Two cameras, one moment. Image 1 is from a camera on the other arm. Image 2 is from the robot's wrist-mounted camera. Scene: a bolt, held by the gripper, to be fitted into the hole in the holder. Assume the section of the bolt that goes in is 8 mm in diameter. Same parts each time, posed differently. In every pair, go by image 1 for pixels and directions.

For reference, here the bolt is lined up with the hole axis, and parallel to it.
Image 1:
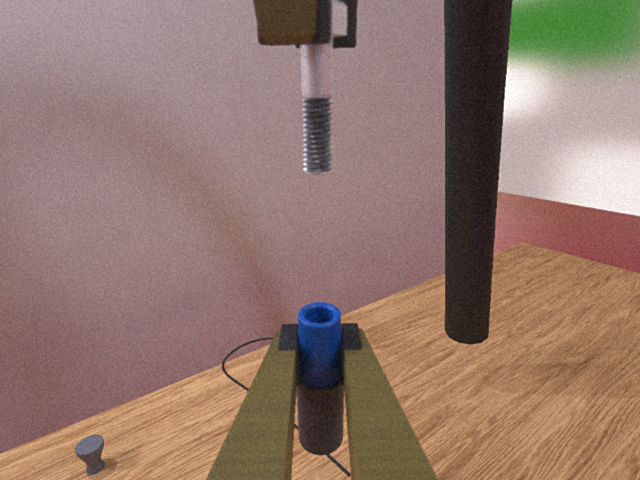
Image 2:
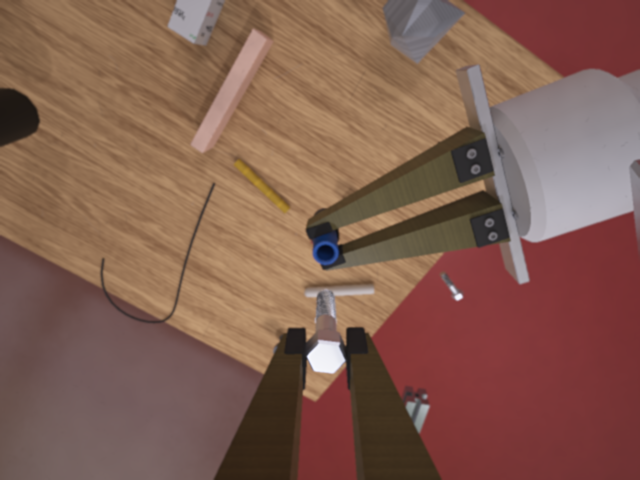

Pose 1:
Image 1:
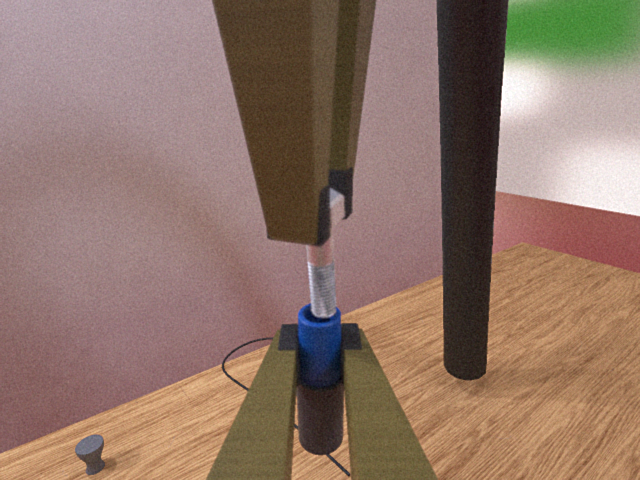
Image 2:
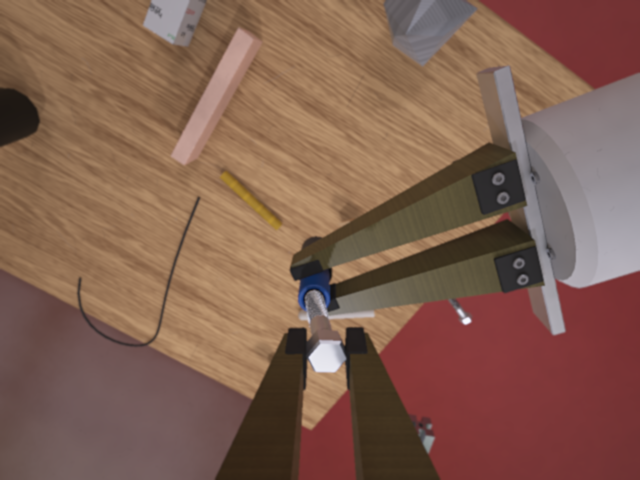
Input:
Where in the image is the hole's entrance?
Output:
(319, 313)

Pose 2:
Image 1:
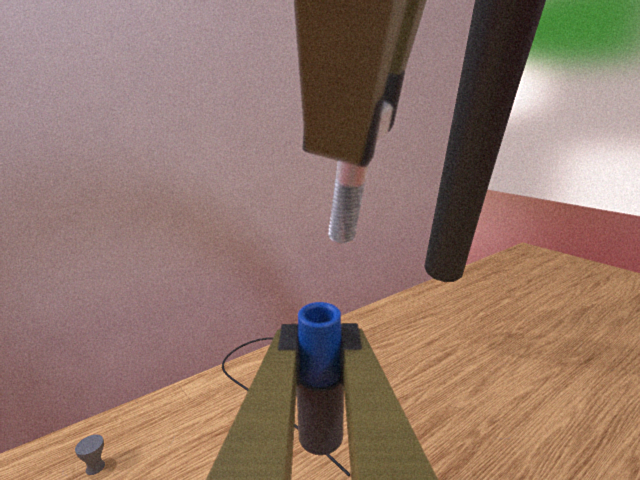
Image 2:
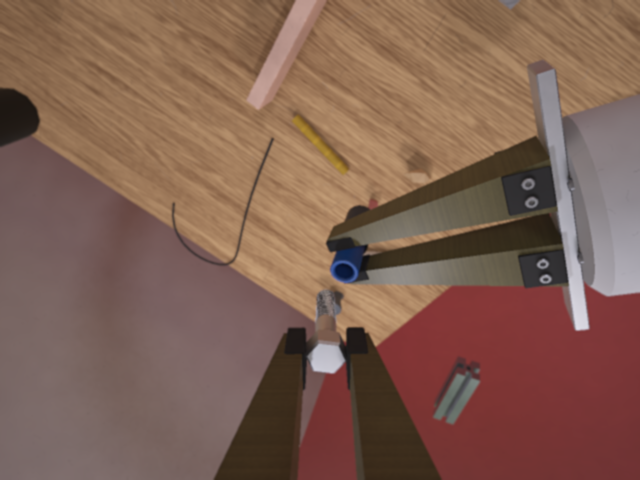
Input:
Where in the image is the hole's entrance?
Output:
(319, 313)

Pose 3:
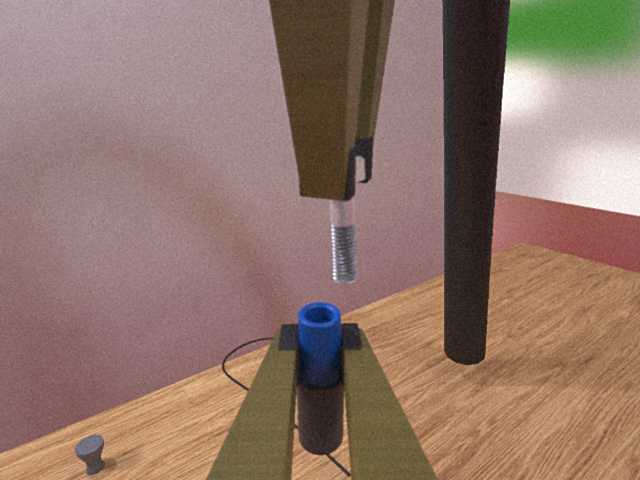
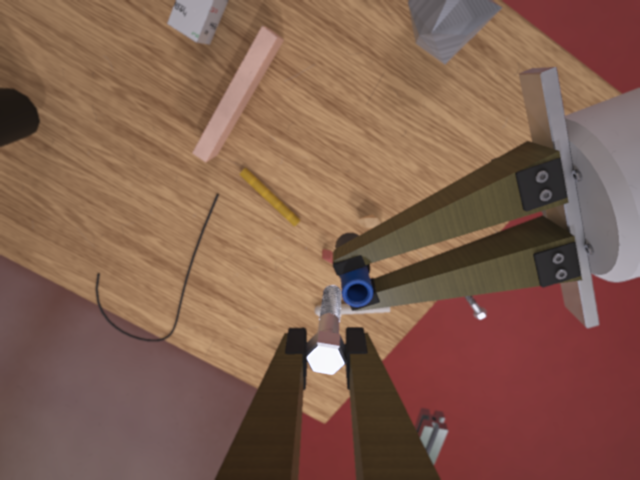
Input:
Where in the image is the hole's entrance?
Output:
(319, 313)

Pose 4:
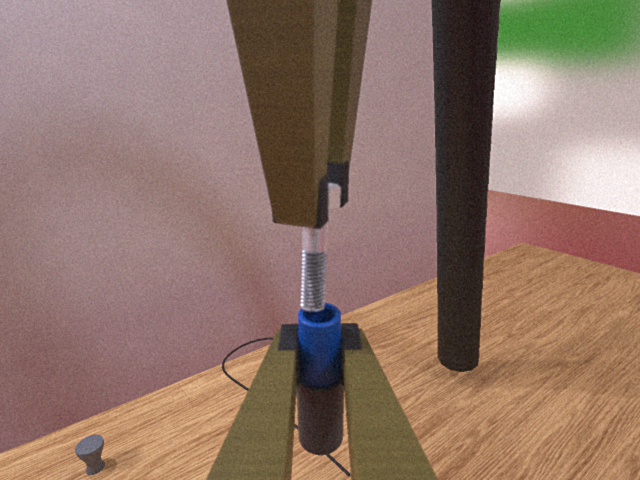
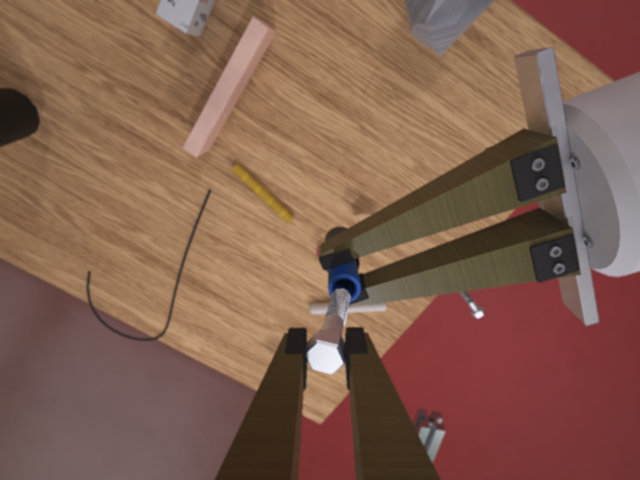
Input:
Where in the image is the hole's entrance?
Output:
(319, 313)
